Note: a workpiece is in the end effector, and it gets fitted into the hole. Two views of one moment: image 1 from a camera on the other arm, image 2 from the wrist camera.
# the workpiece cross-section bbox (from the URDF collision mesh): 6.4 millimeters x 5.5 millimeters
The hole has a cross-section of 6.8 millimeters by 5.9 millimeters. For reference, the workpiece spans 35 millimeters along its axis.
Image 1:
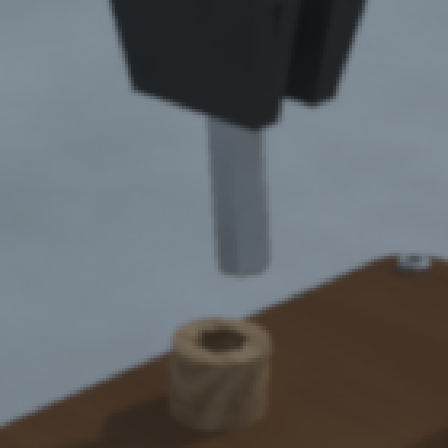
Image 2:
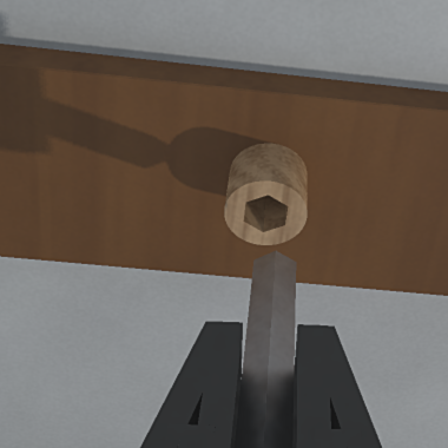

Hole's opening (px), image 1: (220, 340)
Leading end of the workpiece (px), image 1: (244, 268)
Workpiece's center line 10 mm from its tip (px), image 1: (238, 179)
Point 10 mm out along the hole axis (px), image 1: (224, 258)
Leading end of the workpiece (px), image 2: (274, 269)
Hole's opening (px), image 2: (265, 213)
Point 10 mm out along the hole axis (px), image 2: (262, 266)
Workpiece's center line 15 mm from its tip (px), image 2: (269, 352)
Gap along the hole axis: 8.7 mm
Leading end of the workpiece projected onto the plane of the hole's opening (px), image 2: (277, 223)
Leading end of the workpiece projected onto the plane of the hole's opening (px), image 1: (240, 339)
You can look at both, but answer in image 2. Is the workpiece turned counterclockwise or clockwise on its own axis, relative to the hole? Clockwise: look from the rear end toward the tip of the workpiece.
Counterclockwise
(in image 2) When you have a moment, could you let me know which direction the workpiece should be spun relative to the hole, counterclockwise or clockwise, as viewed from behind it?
Clockwise
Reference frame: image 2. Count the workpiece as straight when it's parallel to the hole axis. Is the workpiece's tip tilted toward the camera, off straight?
No.
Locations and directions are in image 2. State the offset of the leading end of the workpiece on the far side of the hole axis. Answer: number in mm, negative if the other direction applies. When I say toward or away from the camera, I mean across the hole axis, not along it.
1.7
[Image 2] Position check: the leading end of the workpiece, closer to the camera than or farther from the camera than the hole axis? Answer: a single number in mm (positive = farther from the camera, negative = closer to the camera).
1.7
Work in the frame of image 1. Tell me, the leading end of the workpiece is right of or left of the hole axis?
Right
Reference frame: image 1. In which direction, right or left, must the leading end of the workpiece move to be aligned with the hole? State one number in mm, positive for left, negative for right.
2.4
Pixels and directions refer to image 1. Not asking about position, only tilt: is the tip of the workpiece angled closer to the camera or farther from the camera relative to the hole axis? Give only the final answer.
Closer
